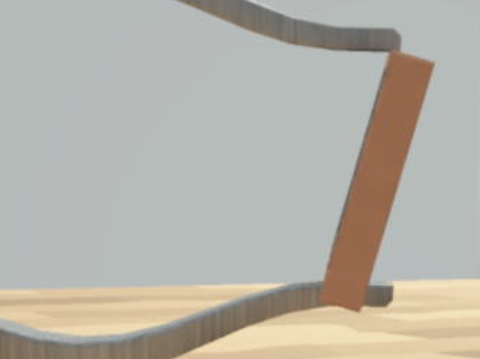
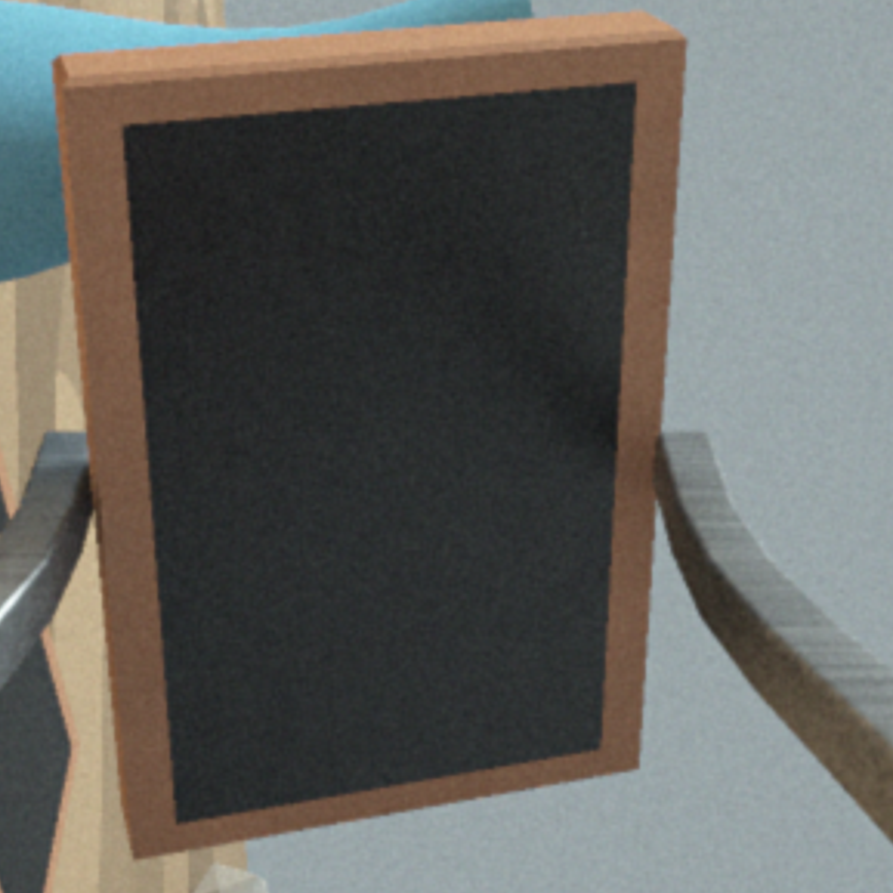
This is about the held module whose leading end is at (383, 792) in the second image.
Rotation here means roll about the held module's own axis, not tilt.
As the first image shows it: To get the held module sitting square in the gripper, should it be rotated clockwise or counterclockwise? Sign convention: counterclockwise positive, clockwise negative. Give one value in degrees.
15
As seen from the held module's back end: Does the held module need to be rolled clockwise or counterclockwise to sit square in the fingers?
clockwise
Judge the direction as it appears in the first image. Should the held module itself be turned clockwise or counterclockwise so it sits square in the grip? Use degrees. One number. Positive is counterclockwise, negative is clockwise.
15
